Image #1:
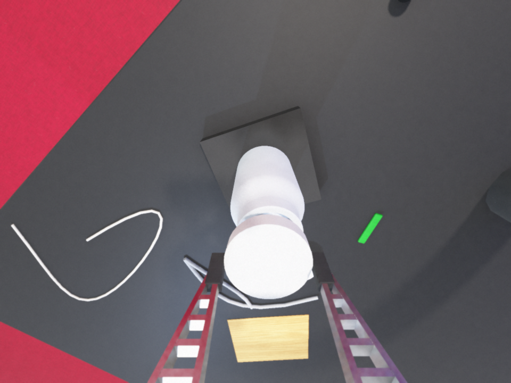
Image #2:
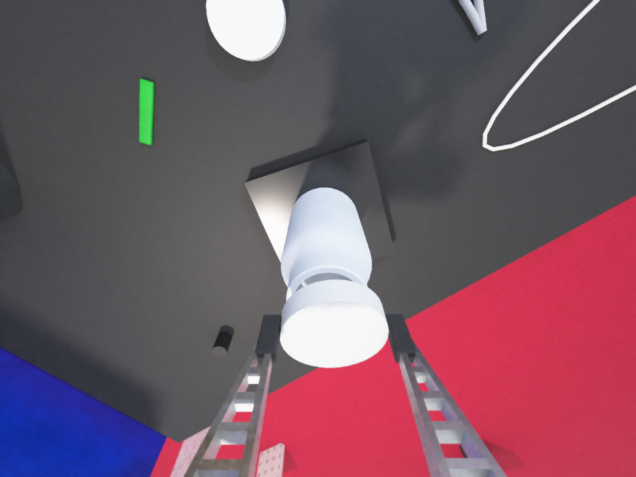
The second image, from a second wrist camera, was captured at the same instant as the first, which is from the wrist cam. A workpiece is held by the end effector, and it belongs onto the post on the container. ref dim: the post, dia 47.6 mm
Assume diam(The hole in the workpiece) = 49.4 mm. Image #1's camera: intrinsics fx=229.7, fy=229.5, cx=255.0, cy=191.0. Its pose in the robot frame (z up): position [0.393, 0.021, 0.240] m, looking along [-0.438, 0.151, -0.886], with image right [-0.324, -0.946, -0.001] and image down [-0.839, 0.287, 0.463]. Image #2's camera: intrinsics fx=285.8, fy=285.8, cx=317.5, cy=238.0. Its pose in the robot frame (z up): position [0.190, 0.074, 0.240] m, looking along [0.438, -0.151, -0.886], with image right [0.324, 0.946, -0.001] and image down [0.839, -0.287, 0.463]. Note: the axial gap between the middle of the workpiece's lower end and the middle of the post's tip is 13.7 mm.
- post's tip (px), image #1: [269, 235]
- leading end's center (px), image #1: [267, 251]
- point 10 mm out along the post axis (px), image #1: [270, 245]
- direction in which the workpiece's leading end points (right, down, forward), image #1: [0.04, -0.33, 0.94]
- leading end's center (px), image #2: [332, 315]
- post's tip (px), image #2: [327, 300]
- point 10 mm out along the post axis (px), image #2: [328, 313]
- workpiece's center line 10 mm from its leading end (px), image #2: [333, 331]
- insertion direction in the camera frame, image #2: [0.00, -0.46, 0.89]
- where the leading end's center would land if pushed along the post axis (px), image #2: [331, 298]
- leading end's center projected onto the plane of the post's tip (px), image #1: [266, 237]

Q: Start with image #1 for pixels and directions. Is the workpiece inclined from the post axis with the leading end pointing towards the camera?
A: no

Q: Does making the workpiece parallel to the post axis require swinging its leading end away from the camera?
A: no

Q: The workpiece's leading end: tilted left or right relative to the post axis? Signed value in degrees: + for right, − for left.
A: 1

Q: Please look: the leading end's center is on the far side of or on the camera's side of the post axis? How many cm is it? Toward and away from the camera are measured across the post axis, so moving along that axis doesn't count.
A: far side, 0.15 cm

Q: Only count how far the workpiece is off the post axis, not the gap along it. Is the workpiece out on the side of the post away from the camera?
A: Yes
